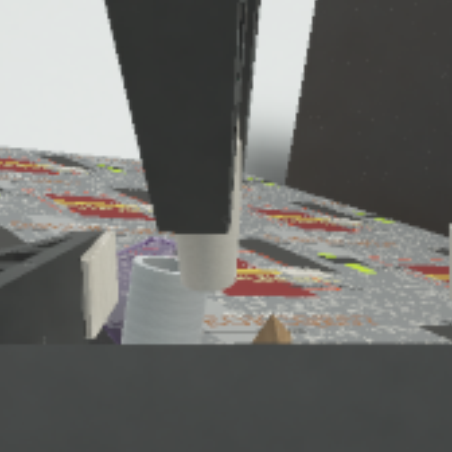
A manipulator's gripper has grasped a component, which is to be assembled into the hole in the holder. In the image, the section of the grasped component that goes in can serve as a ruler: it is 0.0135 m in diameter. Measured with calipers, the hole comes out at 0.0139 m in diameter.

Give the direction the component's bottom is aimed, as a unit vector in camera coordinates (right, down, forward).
[0.04, 0.95, 0.31]

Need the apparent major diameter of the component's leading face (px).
55

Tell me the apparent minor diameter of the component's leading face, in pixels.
23

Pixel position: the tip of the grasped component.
(208, 279)

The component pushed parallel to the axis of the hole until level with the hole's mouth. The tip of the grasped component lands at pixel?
(206, 292)

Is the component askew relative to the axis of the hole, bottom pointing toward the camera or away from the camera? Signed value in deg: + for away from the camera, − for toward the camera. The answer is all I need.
+13

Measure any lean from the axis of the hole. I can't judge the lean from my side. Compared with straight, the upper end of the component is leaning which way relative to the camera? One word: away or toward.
toward

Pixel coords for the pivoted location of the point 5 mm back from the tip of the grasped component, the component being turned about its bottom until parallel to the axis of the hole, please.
(212, 255)

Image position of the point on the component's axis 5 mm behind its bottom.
(207, 256)

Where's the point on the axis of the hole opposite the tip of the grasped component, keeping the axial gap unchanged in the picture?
(174, 253)

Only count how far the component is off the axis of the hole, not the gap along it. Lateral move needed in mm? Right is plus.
-8.0 mm

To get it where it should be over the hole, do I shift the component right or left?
left

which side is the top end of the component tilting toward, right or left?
left

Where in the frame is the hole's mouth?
(172, 264)

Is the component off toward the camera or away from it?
toward

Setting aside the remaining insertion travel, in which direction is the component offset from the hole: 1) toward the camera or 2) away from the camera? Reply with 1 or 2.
1
